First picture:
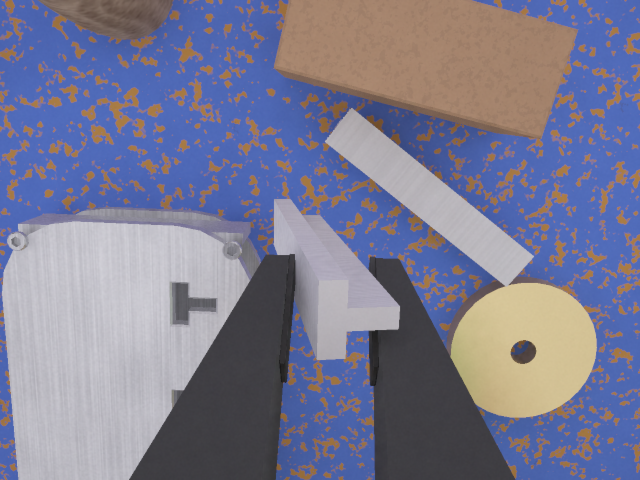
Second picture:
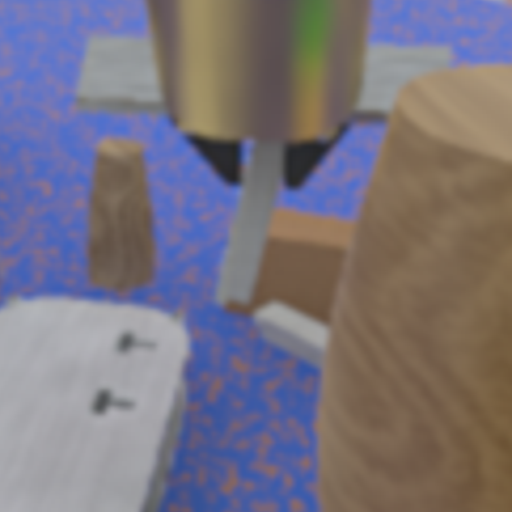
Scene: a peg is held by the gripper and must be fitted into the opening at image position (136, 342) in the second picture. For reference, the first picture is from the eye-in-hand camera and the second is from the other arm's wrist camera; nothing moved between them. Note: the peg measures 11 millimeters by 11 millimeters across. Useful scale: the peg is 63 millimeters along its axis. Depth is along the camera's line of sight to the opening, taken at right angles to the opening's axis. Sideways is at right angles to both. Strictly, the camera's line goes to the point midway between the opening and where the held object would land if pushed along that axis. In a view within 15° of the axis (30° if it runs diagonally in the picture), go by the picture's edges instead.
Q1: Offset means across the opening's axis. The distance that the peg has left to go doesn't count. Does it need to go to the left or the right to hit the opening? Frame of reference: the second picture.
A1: left
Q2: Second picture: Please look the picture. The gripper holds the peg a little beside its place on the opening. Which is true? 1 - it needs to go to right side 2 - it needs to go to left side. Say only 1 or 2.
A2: 2
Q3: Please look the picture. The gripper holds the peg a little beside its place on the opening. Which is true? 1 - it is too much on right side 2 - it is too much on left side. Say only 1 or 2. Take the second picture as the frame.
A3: 1
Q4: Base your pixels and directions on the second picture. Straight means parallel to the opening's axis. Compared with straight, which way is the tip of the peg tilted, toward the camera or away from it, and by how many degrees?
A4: Away from the camera, 2°
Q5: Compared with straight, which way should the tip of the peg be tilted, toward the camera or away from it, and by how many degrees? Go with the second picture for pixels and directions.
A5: Toward the camera, 2°
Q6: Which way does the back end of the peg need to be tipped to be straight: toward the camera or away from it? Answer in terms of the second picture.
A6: The back end needs to be tipped away from the camera.
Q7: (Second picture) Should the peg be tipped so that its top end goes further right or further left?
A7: left
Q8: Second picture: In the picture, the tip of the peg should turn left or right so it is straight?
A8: right
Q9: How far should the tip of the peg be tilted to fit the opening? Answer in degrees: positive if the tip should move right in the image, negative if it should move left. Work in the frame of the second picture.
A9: +10°
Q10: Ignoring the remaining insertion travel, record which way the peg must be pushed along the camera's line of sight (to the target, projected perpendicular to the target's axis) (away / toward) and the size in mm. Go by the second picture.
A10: Toward, 19.8 mm
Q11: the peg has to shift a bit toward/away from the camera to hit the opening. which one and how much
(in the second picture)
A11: toward, 19.8 mm
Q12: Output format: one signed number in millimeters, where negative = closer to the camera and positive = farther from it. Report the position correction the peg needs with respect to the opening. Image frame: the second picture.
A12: -19.8
